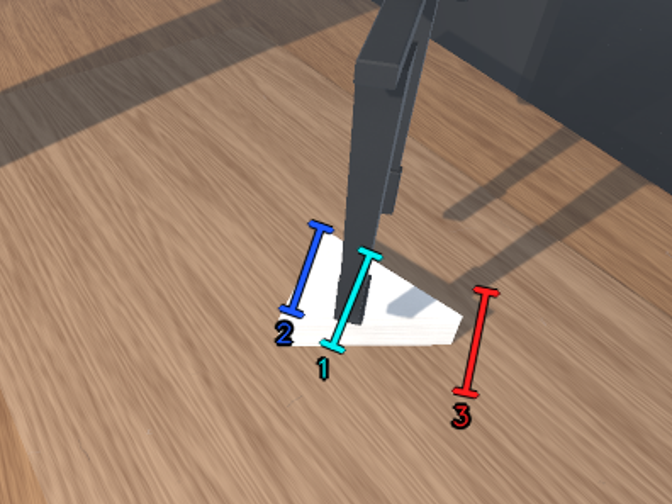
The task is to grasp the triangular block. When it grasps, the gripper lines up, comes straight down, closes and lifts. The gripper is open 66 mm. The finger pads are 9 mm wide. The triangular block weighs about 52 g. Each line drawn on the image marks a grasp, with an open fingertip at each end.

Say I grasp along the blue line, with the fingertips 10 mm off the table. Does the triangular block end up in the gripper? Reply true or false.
false
